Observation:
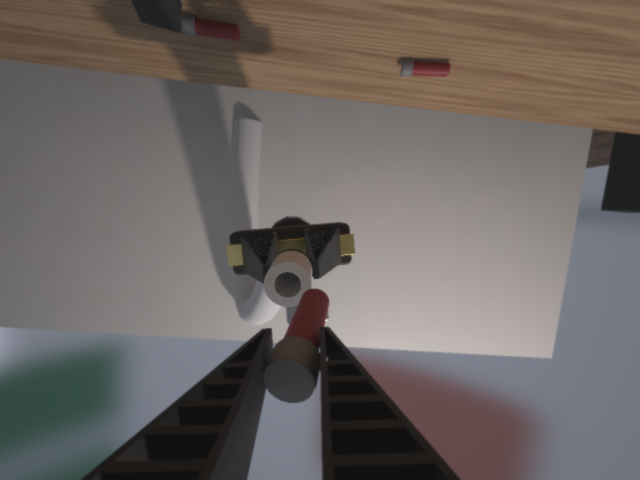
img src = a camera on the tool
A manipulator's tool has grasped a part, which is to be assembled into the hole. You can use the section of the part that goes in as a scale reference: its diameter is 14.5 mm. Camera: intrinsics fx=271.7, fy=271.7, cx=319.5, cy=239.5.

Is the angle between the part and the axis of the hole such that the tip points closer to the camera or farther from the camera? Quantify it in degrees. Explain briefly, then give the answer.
Tip at (315, 299)
50 mm back along its center line: (291, 372)
If it were straight, that would be at (315, 362)
The difference has a component of 14.2 px farther from the camera
At about 2.69 px/mm, that's 14.2 / 2.69 = 5.3 mm
Its tail end leans asin(5.3 / 50) = 6° that way, so its tip points closer to the camera
Answer: 6° closer
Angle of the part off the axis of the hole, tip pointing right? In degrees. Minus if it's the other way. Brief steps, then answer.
Tip at (315, 299)
50 mm back along its center line: (291, 372)
If it were straight, that would be at (315, 362)
The difference has a component of 21.5 px left
At about 3.02 px/mm, that's 21.5 / 3.02 = 7.1 mm
Its tail end leans asin(7.1 / 50) = 8° that way, so its tip points right
Answer: 8
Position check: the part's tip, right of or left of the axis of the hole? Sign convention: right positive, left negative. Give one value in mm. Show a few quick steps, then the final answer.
Tip at (315, 299), hole at (287, 285)
Gap along the axis ≈ 11.6 mm
Pushed straight in, it lands at (315, 290)
Its miss has a component of 28.7 px right
Scale that way ≈ 1.82 px/mm
Offset = 28.7 / 1.82 = 15.8 mm
Answer: 15.8
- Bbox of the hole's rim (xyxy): [274, 272, 301, 297]
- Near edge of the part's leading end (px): (317, 290)
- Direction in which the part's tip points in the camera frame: [0.15, -0.28, 0.95]
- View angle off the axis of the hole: 22°
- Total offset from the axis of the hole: 15.8 mm
